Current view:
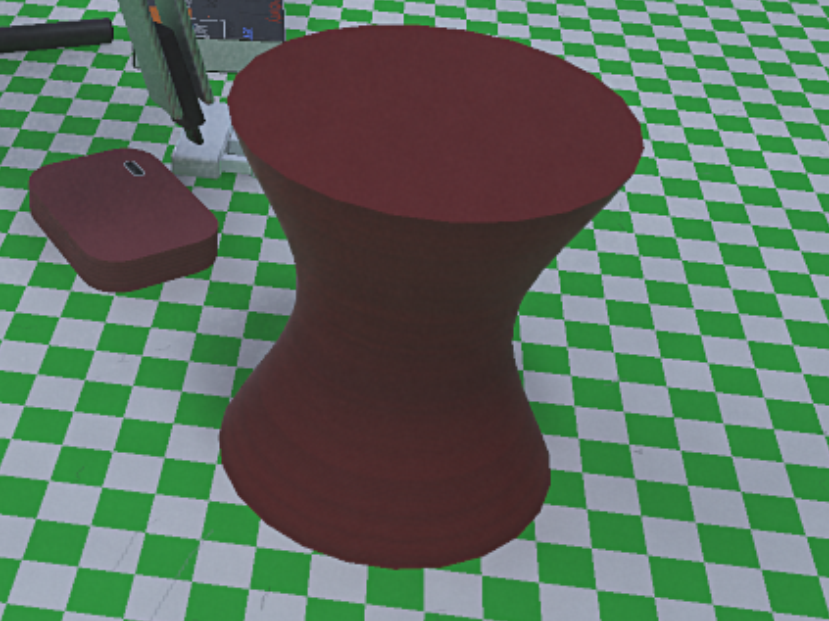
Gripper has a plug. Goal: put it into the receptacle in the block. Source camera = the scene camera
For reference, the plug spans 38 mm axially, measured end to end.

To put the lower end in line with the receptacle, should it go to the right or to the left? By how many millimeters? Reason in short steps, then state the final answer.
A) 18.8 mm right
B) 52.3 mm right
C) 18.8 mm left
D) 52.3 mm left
Lower end at x=196, y=140, receptacle at x=134, y=168
Gap along the axis ≈ 8.4 mm
Pushed straight in, it lands at x=195, y=164
Its miss has a component of 60.8 px to the right
Scale that way ≈ 3.23 px/mm
Offset = 60.8 / 3.23 = 18.8 mm
Answer: C
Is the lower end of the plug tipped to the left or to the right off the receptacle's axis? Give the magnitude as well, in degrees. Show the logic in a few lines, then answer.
Lower end at x=196, y=140
30 mm back along its center line: x=164, y=55
If it were straight, that would be at x=198, y=51
The difference has a component of 33.7 px to the left
At about 3.4 px/mm, that's 33.7 / 3.4 = 9.9 mm
Its top leans asin(9.9 / 30) = 19° that way, so its lower end points to the right
Answer: right, 19 degrees
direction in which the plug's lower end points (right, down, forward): [0.29, 0.77, 0.57]
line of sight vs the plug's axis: 62 degrees
